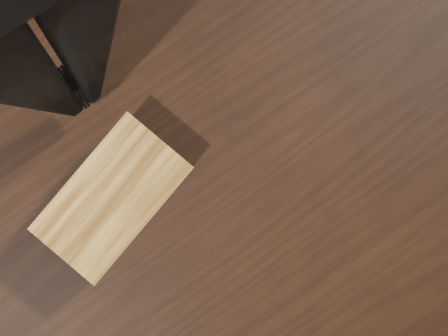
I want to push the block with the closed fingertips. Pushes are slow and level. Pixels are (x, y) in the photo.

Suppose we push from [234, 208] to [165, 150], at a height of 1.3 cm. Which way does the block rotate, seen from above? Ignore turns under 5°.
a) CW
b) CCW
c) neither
b
